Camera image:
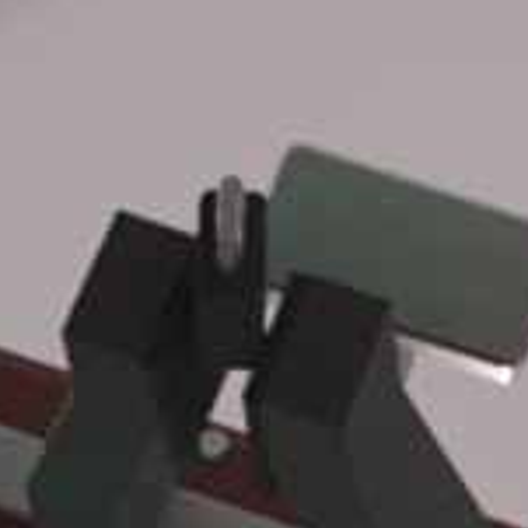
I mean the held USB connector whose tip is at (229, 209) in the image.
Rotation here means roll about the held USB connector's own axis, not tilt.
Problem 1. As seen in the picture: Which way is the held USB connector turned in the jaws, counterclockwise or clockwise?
Counterclockwise
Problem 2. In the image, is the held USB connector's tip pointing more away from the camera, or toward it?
Toward
